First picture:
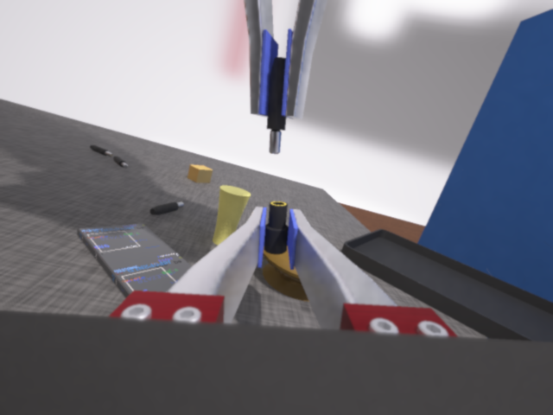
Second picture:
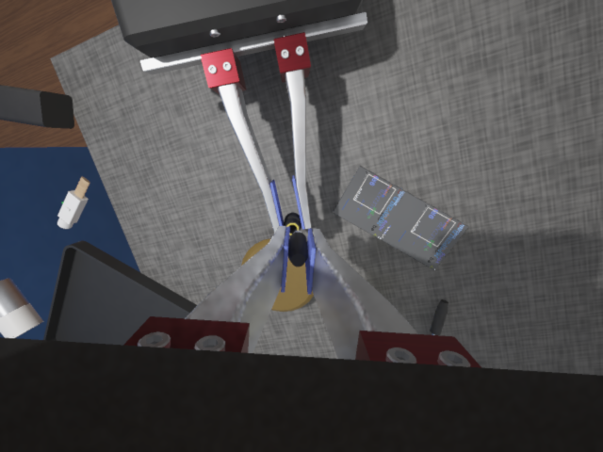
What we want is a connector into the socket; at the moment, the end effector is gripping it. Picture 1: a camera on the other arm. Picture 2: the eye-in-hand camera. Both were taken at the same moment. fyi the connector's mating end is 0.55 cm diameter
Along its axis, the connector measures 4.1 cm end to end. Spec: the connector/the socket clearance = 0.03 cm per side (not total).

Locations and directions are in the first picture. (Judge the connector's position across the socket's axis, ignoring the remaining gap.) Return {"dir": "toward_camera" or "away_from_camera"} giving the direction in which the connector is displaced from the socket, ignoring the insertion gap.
{"dir": "toward_camera"}
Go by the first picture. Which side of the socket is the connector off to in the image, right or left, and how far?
Left, 3.8 mm
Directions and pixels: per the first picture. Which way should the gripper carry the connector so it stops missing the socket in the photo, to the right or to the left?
It should carry it to the right.
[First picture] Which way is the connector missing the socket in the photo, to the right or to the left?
It's missing it to the left.
